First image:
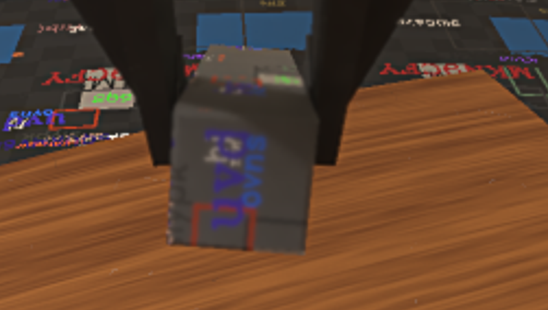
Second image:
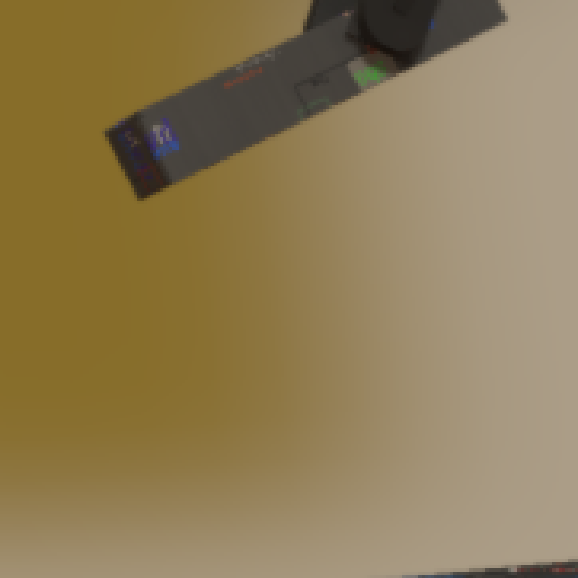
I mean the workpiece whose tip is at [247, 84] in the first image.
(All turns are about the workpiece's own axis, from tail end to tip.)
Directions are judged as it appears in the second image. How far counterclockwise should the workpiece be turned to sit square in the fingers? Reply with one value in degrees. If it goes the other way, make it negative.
-5
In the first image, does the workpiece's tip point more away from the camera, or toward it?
Away
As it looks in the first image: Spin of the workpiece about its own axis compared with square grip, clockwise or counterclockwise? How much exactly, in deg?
Clockwise, 5 deg
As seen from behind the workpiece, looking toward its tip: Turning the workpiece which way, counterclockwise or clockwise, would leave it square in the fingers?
Counterclockwise
